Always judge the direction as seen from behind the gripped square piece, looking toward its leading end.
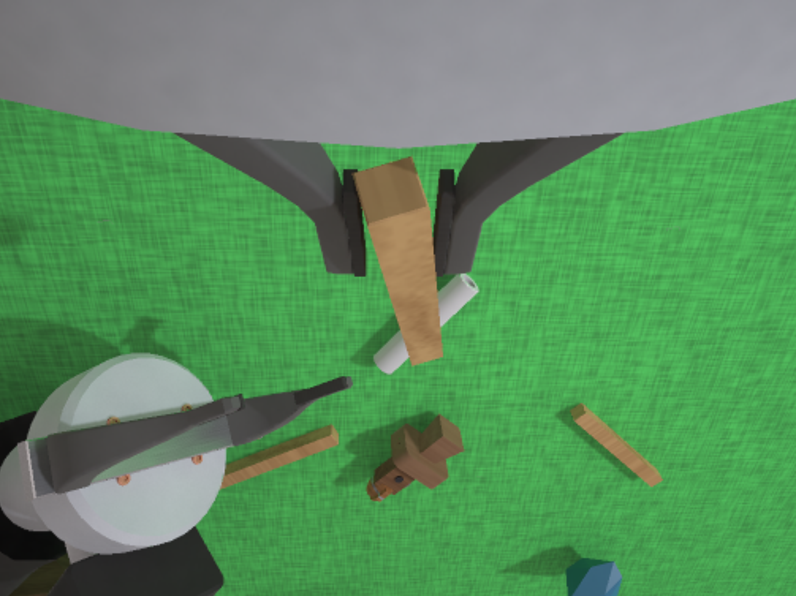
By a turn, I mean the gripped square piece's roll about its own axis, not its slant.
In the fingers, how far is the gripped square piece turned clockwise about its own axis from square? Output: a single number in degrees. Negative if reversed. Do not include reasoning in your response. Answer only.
-16
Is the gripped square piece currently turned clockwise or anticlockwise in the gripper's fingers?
anticlockwise
